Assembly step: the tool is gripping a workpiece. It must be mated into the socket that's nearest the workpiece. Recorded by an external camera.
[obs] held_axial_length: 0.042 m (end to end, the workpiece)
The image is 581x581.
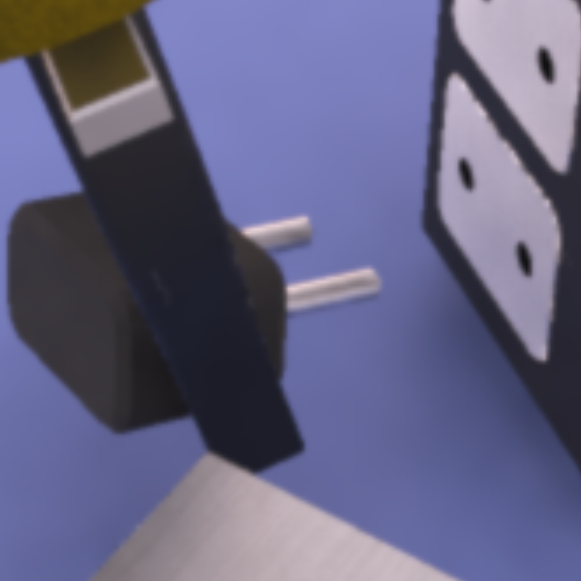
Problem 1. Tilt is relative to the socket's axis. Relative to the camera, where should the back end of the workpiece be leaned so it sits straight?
Away from the camera

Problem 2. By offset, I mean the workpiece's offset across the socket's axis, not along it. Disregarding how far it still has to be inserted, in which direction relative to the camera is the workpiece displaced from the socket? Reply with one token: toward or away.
away

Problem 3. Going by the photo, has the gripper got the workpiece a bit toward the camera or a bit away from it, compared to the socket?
A bit away from the camera, 4.2 mm.

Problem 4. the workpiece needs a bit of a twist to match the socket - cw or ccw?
cw

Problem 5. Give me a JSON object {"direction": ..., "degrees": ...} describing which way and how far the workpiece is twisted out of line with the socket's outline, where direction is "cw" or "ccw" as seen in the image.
{"direction": "ccw", "degrees": 16.7}

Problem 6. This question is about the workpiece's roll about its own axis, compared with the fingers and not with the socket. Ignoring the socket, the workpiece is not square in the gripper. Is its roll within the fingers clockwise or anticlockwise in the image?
Anticlockwise

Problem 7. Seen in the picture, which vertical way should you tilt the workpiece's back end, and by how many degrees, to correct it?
Down, 3.0°
